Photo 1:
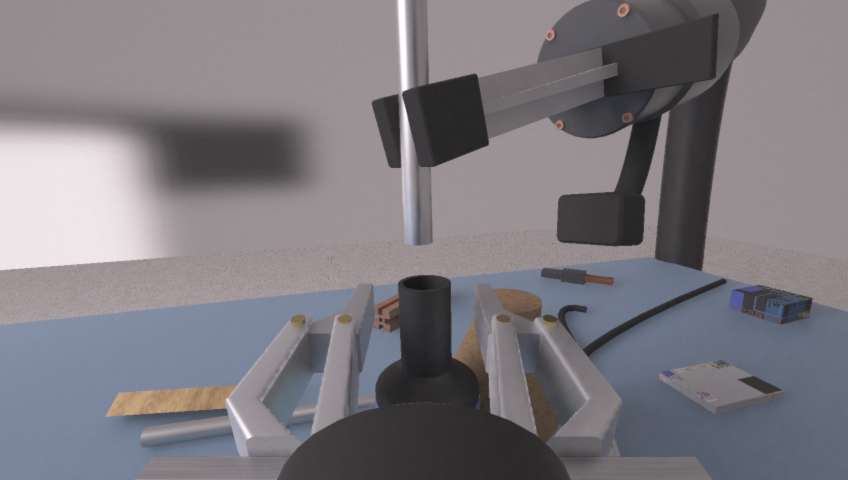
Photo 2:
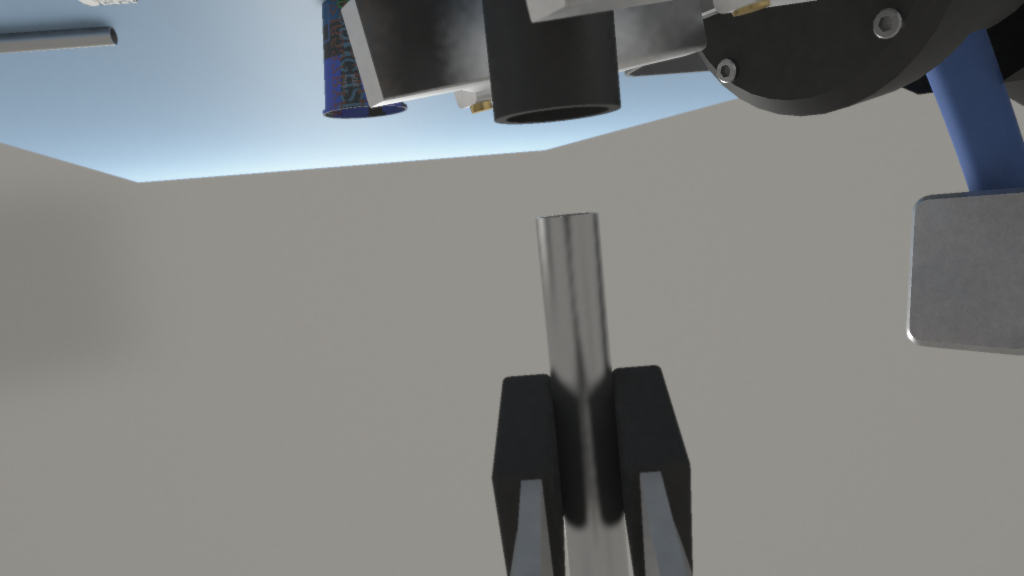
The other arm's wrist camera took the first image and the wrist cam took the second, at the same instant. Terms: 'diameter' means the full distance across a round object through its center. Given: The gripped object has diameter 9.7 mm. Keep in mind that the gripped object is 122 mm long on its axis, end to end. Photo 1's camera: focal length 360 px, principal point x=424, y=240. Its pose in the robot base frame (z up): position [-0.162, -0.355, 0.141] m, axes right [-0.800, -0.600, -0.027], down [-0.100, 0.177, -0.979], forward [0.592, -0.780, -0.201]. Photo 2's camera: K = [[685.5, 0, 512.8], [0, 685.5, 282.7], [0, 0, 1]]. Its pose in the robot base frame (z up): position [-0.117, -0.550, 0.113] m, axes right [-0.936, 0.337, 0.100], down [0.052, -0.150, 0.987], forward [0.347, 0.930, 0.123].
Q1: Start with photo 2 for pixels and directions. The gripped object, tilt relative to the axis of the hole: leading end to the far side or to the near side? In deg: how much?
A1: 0.0°
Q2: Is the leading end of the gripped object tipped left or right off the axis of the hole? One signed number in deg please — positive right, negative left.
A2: 0.0
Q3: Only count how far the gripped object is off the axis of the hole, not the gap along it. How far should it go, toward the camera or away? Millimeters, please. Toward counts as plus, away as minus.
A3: +2.0 mm
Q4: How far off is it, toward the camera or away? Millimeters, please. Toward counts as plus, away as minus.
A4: -2.0 mm
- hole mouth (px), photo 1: x=424, y=282
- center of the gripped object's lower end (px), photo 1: x=418, y=242
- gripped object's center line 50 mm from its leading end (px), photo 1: x=413, y=84
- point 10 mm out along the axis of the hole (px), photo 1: x=423, y=254
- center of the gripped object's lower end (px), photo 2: x=566, y=215
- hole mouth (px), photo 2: x=557, y=115
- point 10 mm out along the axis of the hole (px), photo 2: x=563, y=183
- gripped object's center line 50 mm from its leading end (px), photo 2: x=594, y=525
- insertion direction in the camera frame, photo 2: [-0.10, -0.99, -0.12]
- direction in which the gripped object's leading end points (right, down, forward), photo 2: [-0.10, -0.99, -0.12]
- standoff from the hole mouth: 14.7 mm
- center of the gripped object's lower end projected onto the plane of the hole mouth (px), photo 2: x=557, y=116
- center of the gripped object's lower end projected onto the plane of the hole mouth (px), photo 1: x=419, y=283
